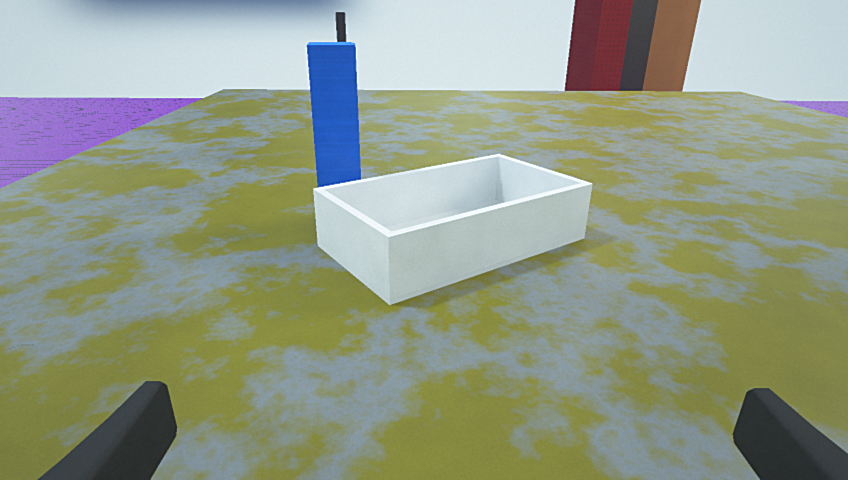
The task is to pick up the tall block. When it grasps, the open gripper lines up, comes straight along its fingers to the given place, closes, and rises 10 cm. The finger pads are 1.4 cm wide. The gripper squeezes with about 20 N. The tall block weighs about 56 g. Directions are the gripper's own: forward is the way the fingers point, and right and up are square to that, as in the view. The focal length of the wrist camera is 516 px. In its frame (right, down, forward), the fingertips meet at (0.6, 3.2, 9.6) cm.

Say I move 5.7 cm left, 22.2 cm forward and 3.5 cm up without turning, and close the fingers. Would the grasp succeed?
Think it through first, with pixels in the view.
Open fingertips: (237, 73) and (429, 75)
Their height above the table: 8.6 cm
Way in: clear.
The fingers overlap it by 1.9 cm from their tips.
Width at the pads: 2.6 cm
Once gripped, the pads press on it head-on.
Weight: about 56 g
Center of mass: (337, 139)
The pads can hold that.
Answer: Yes
